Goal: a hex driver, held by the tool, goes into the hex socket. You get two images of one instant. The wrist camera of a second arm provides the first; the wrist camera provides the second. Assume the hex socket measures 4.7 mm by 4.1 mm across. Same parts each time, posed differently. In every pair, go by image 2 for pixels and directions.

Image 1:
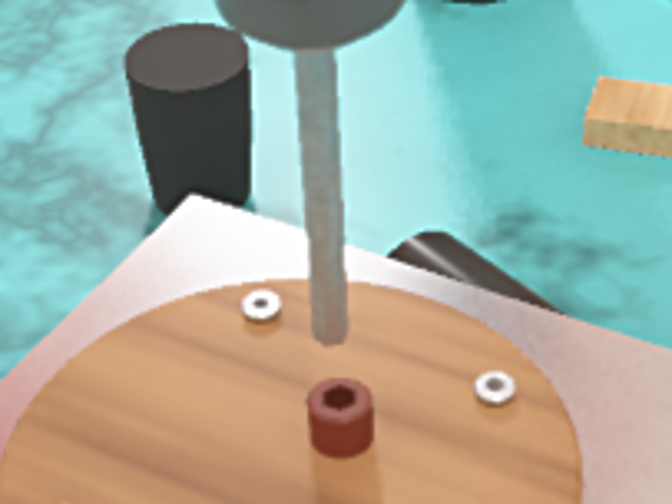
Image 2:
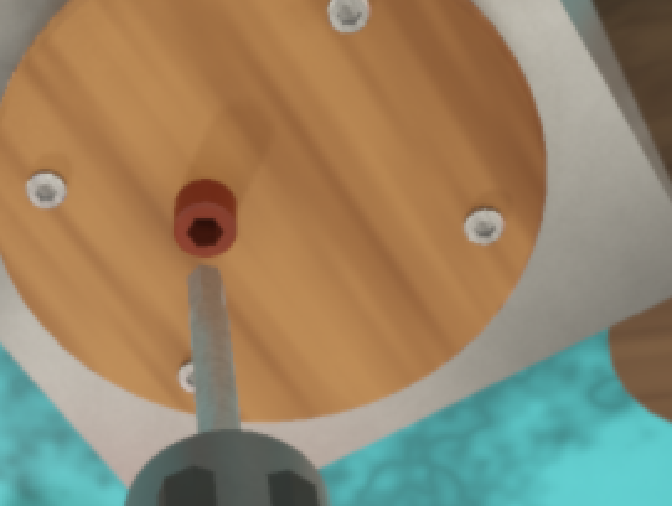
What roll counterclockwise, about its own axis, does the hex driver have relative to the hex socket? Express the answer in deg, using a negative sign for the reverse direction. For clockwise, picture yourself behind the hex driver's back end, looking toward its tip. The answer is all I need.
-15.1
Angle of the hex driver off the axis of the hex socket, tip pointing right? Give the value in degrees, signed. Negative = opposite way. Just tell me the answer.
-2.7
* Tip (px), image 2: [205, 279]

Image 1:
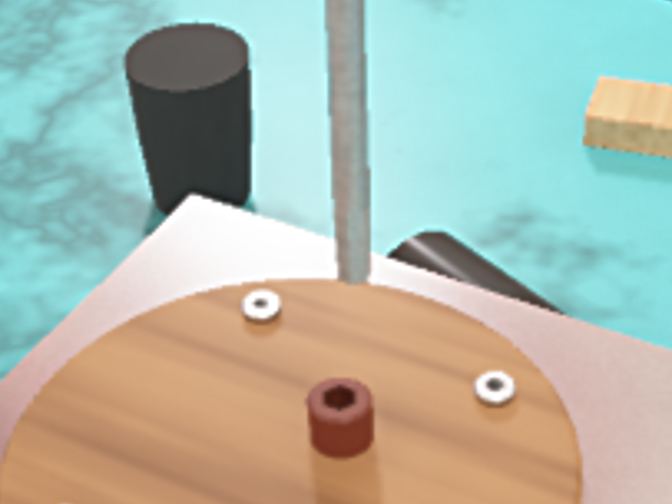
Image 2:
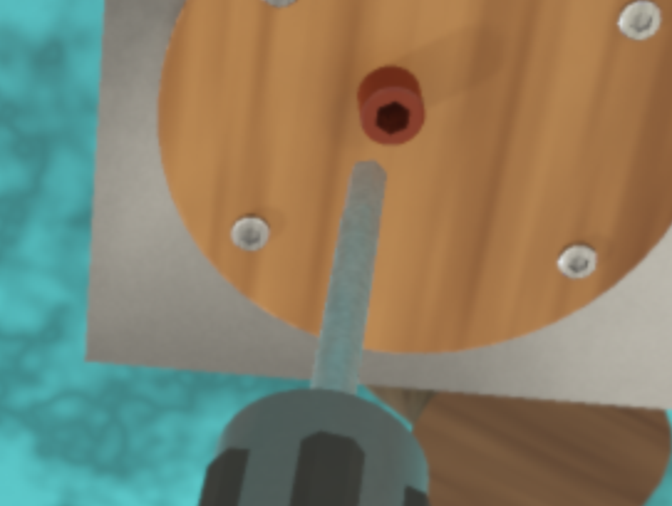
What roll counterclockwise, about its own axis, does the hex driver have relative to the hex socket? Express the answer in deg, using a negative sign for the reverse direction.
-11.8
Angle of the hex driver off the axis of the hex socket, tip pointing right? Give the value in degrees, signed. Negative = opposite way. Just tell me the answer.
8.6
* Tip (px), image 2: [368, 174]

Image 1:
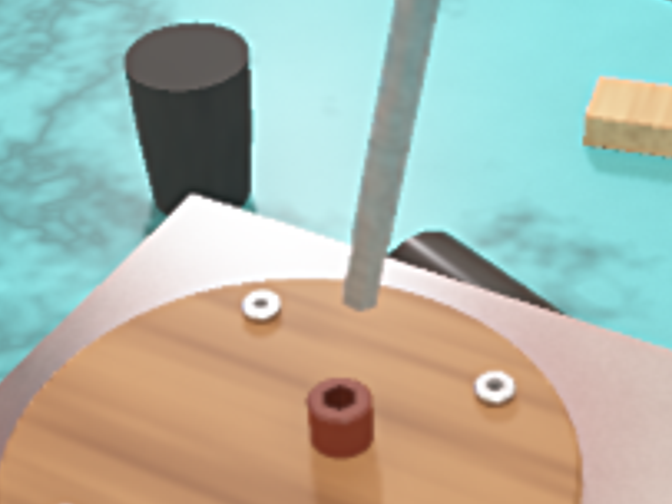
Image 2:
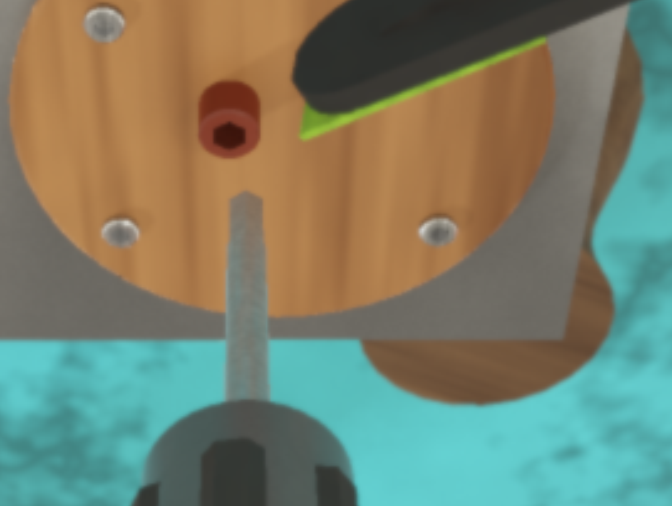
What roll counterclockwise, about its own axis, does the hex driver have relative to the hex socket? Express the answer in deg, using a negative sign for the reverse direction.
-0.1
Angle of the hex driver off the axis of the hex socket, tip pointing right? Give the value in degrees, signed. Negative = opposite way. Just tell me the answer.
-0.1
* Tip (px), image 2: [246, 205]

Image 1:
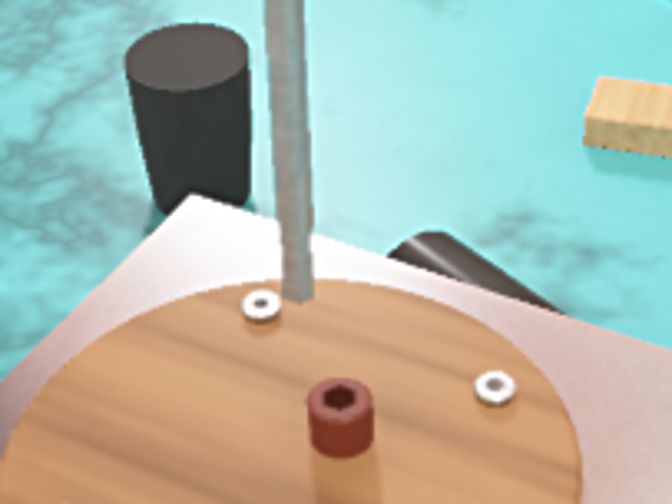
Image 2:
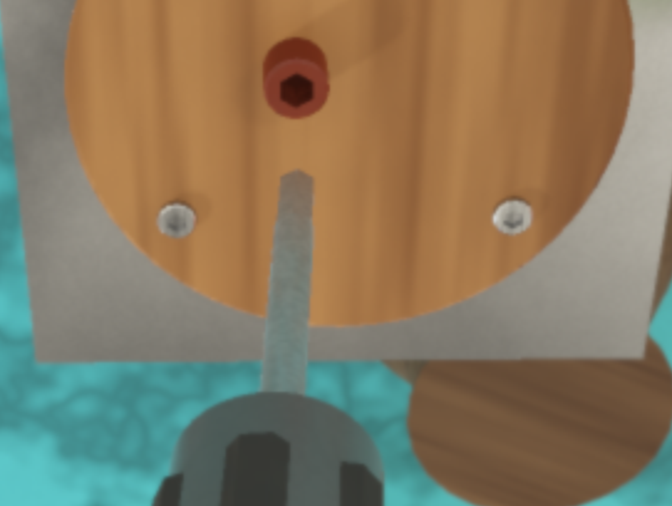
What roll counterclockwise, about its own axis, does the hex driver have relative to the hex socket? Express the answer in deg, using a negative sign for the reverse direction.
0.0
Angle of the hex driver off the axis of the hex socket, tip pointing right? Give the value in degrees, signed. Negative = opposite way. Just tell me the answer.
3.7
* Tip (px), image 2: [297, 184]

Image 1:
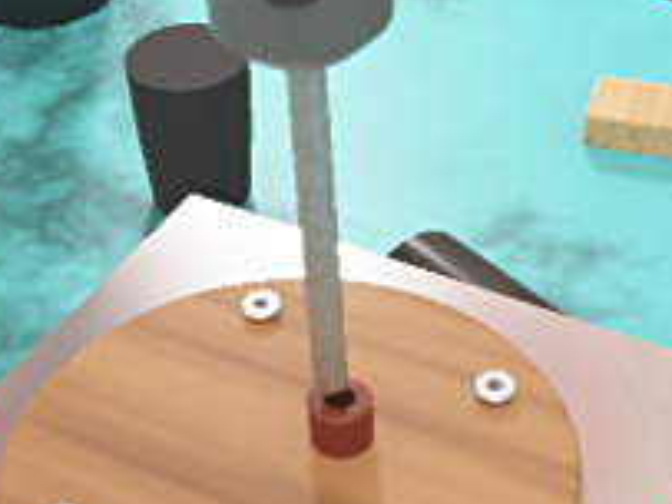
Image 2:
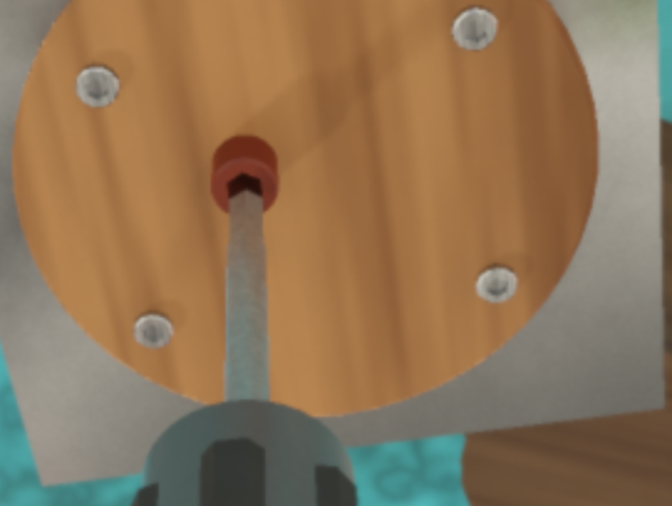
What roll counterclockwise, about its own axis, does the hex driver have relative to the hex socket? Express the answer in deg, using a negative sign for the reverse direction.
-8.6
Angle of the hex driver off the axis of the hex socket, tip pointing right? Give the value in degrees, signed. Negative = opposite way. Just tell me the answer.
-0.2
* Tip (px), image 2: [246, 205]
